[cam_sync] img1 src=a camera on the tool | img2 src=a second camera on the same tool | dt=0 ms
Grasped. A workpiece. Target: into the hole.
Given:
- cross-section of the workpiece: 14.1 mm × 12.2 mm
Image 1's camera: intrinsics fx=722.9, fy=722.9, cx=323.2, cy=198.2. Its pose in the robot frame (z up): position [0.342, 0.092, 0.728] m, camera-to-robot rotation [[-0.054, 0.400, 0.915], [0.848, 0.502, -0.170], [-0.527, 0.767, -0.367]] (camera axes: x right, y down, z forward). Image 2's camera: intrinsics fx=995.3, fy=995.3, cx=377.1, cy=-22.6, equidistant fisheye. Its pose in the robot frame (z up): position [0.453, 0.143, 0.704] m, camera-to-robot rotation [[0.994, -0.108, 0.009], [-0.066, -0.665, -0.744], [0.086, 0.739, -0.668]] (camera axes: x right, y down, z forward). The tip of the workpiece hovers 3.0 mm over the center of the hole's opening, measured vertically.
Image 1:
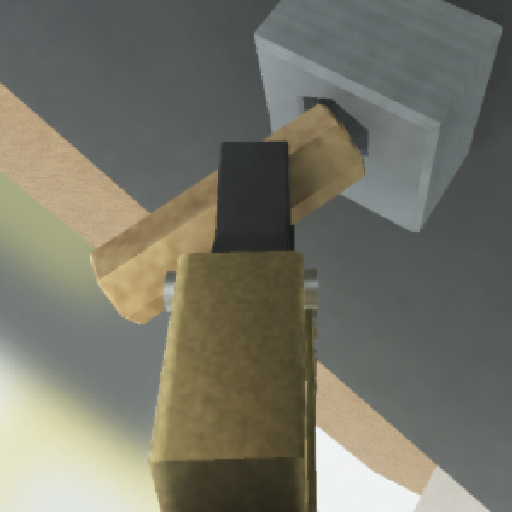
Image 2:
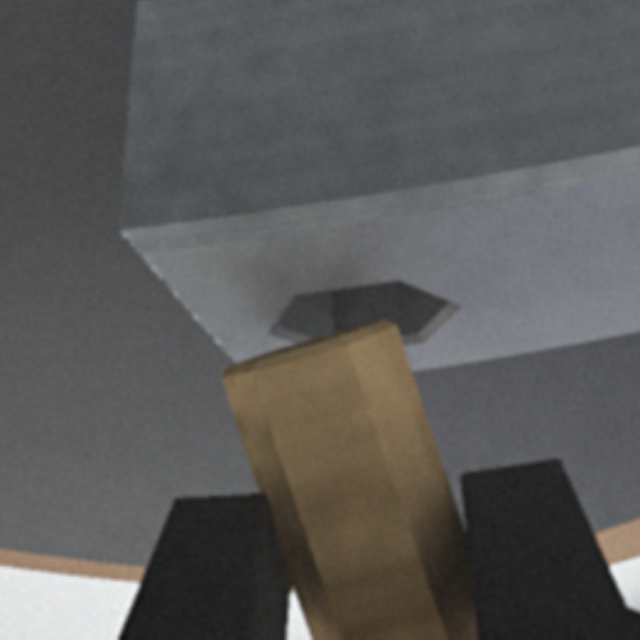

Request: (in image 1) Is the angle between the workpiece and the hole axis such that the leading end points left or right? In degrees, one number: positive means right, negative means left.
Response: 21

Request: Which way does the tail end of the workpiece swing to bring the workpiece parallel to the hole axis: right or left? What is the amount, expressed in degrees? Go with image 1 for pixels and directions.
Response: 21 deg right

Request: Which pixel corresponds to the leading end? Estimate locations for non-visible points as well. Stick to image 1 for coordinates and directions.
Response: (345, 138)

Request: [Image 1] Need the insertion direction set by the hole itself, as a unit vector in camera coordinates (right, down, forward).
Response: [0.53, -0.77, 0.37]

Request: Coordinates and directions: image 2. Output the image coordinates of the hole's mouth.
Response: (363, 321)

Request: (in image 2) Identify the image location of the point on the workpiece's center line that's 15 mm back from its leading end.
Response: (365, 523)

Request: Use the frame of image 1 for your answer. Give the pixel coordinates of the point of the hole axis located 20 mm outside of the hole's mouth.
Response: (268, 217)

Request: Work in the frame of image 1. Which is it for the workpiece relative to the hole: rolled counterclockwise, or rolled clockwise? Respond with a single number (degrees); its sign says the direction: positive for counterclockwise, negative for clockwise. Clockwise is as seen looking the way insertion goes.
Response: -3

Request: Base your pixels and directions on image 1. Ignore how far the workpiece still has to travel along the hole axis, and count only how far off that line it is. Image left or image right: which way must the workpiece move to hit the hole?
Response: Image left

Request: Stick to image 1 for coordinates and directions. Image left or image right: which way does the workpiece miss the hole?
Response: Image right

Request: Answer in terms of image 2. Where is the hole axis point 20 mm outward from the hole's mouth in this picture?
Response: (385, 562)

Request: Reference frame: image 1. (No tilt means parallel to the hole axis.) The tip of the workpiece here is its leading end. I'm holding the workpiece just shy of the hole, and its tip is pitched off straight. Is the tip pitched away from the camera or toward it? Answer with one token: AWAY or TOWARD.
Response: TOWARD

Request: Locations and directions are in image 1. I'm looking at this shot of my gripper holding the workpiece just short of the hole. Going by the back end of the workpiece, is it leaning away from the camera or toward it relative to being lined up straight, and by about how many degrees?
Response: Away from the camera, 18°

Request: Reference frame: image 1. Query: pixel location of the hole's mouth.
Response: (333, 126)

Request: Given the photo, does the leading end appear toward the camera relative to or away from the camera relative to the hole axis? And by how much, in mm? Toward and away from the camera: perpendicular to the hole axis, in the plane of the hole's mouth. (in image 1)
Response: 5.1 mm toward

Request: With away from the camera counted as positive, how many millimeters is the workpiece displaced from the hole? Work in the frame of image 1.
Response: -5.1 mm

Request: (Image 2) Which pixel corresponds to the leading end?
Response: (305, 343)

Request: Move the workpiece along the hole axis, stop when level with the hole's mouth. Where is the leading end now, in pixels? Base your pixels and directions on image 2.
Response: (303, 308)

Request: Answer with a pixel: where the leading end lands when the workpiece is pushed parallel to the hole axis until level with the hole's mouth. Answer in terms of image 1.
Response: (354, 124)

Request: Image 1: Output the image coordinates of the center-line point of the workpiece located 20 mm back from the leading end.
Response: (242, 206)
